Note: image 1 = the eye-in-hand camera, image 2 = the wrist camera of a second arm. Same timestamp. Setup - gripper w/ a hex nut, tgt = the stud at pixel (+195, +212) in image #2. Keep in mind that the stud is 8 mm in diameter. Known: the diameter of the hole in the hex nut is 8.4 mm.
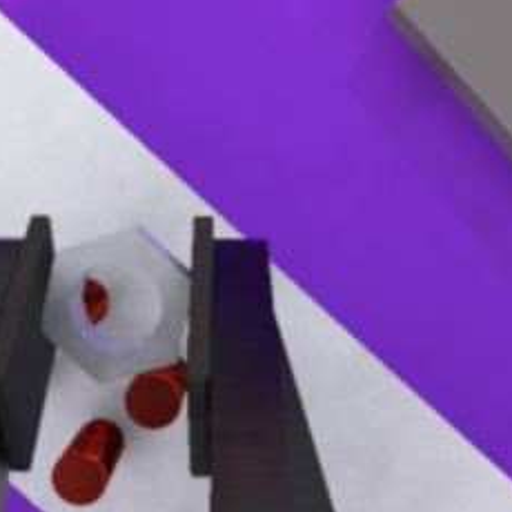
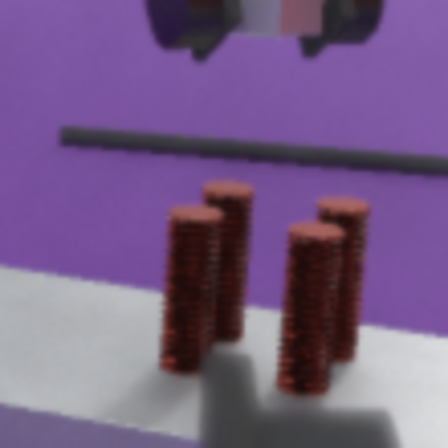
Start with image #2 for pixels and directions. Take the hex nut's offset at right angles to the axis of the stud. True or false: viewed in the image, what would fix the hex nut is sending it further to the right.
False
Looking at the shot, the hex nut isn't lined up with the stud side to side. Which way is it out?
Right
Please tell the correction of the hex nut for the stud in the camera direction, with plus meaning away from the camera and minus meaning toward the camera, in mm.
+14.2 mm
